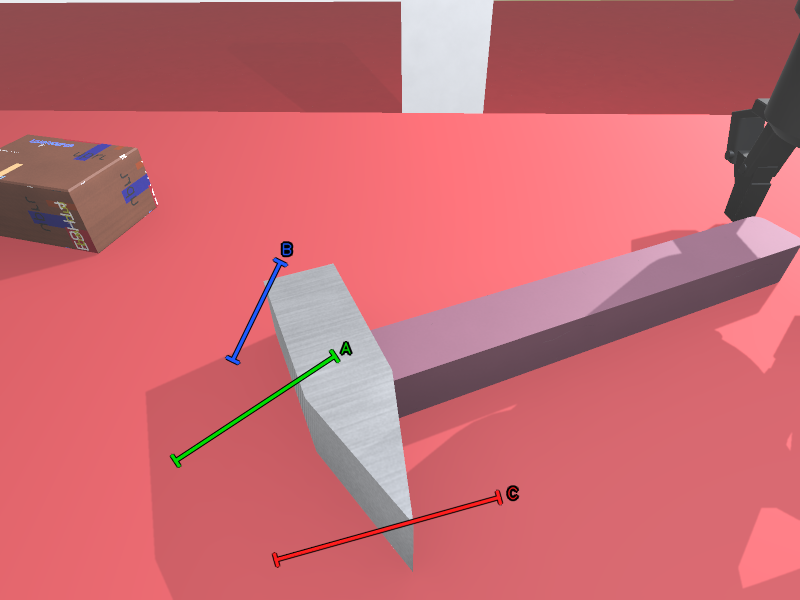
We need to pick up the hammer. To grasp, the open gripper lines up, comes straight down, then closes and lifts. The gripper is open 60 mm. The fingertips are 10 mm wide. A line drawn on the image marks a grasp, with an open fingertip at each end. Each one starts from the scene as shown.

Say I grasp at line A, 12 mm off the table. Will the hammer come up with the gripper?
No.

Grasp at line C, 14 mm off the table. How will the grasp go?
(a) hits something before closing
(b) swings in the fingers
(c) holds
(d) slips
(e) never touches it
b
